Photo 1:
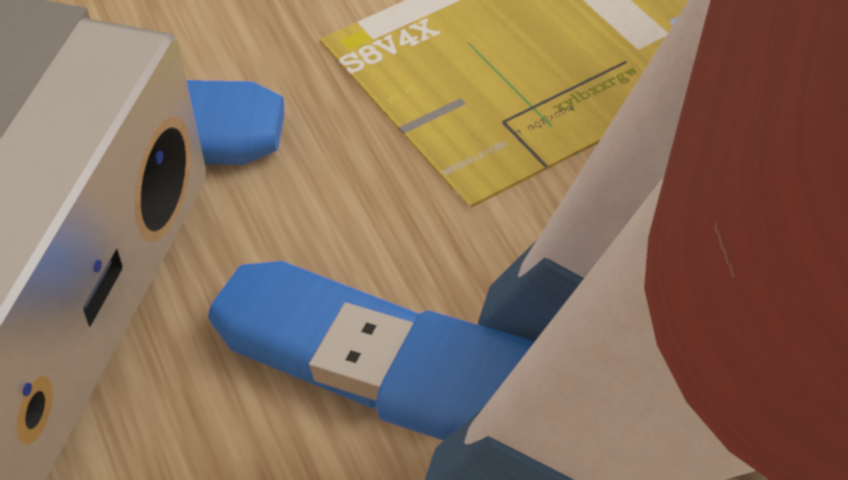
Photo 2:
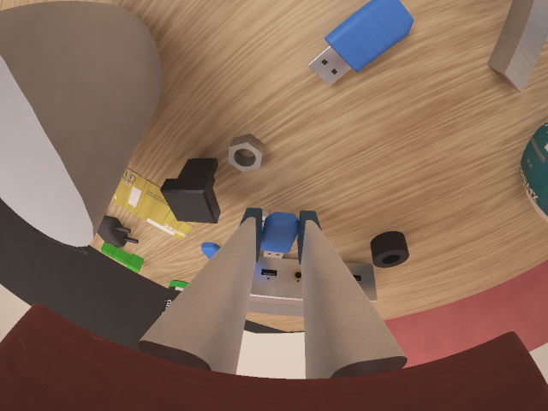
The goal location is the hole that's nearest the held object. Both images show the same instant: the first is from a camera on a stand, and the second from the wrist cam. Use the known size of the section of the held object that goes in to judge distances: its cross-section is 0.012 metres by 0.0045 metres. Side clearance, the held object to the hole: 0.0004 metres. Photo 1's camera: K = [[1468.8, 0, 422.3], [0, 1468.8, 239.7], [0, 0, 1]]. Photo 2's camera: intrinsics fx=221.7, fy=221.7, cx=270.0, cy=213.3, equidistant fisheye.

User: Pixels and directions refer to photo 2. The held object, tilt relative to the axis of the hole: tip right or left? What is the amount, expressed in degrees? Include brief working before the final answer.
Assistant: Tip at (272, 254)
30 mm back along its center line: (279, 232)
If it were straight, that would be at (273, 228)
The difference has a component of 6.8 px right
At about 1.86 px/mm, that's 6.8 / 1.86 = 3.7 mm
Its back end leans asin(3.7 / 30) = 7° that way, so its tip points left
Answer: 7 deg left
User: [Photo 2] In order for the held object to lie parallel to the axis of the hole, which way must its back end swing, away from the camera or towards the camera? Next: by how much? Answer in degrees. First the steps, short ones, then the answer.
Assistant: If it were straight, the held object would be seen about 29° from end-on
It's seen about 25° from end-on
Its back end leans 29 - 25 = 4° towards the camera, so its tip points away from the camera
Answer: 4 deg away
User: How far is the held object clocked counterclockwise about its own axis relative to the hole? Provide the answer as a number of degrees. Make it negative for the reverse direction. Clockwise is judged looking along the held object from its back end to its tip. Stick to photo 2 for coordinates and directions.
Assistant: +2
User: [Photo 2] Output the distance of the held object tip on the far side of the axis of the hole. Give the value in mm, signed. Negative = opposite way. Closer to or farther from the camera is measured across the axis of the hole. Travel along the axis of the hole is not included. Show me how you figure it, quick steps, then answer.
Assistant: Photo 2: tip at (272, 254), hole at (269, 272)
Photo 1: tip at (328, 340), hole at (103, 287)
Let g be the gap along the axis, d the offset away from photo 2's camera, and s the offset to the right in photo 2
s ≈ 2.7 mm
In photo 2 it looks 11.6 mm out along the axis: 0.41 g + 0.91 d - 0.02 s = 11.6
In photo 1 it looks 33.5 mm out along the axis: 0.91 g + 0.36 d - 0.19 s = 33.5
Solving: g = 39.3 mm, d = -4.9 mm
Answer: -4.9
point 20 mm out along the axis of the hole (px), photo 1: (221, 314)
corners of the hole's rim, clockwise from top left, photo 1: (117, 246), (123, 267), (89, 329), (82, 308)
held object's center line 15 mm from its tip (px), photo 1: (420, 369)
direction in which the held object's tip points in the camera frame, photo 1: [-0.91, -0.25, 0.34]
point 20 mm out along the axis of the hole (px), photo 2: (268, 261)
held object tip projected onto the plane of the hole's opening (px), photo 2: (272, 277)
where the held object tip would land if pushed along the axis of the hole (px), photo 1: (89, 286)
